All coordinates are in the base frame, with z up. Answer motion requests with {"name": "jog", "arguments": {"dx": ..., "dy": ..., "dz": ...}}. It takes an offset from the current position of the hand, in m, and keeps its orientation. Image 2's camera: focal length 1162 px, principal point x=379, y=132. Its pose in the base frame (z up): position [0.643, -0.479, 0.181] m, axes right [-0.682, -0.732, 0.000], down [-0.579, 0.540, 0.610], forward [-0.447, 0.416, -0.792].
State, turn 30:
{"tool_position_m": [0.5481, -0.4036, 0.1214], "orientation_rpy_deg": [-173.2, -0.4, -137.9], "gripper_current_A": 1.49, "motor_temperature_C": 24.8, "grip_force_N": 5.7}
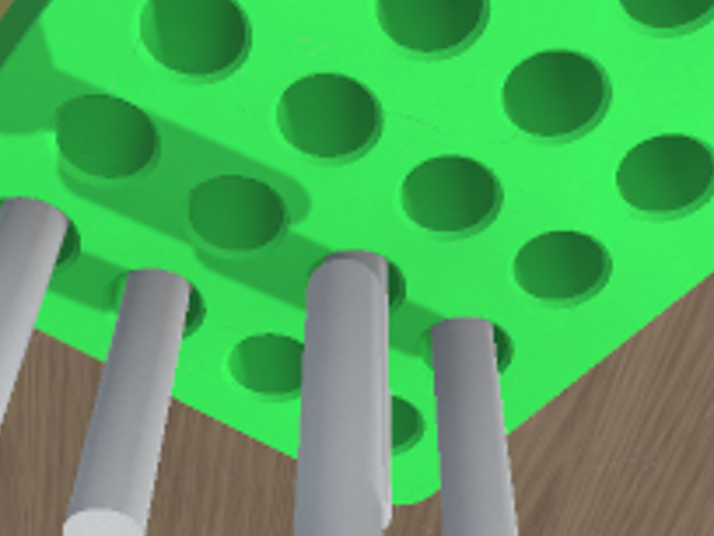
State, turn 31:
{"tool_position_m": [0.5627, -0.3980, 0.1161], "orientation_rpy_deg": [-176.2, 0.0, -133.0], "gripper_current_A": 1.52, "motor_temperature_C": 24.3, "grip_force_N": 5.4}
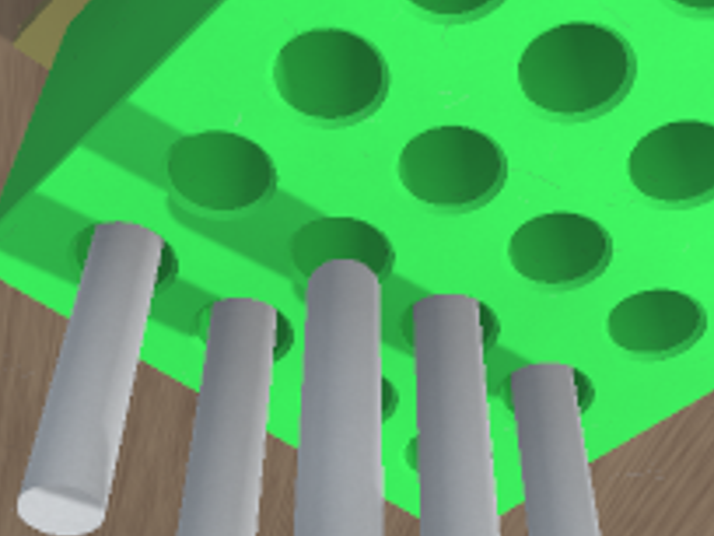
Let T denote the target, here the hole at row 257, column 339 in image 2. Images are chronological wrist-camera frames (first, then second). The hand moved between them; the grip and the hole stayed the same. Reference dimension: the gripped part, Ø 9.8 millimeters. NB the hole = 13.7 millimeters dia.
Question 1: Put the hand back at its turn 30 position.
{"name": "jog", "arguments": {"dx": -0.0146, "dy": -0.0056, "dz": 0.0053}}
